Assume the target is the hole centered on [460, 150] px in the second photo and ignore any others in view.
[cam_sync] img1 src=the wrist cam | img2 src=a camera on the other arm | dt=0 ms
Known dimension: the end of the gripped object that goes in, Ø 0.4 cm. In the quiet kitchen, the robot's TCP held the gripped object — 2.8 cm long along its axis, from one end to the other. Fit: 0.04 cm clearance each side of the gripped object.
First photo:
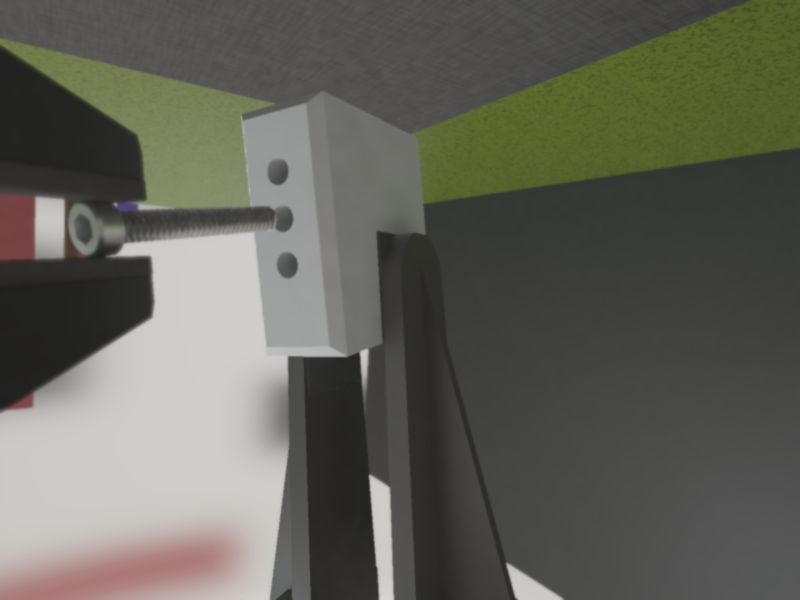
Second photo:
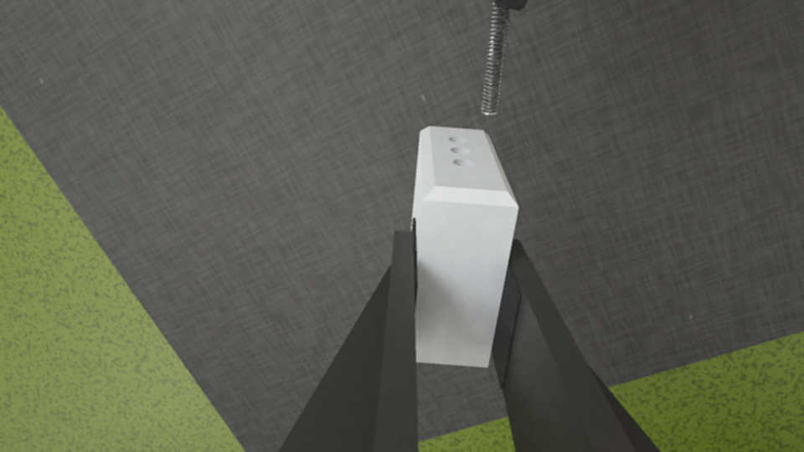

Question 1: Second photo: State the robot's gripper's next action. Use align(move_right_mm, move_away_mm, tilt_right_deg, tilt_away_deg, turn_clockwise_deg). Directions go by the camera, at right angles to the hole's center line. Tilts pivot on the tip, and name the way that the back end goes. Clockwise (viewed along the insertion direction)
align(-5.3, 0.4, 2, 5, 0)
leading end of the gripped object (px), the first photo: (268,218)
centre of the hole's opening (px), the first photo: (282,218)
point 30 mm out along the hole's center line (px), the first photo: (125,206)
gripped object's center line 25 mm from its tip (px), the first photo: (111,227)
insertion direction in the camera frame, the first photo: [0.44, -0.10, 0.89]
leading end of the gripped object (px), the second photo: (489,112)
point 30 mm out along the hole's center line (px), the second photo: (478,14)
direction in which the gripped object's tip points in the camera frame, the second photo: [-0.01, 0.85, 0.53]
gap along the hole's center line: 9.9 mm
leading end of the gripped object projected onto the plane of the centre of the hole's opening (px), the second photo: (483,153)
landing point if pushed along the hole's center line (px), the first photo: (306,221)
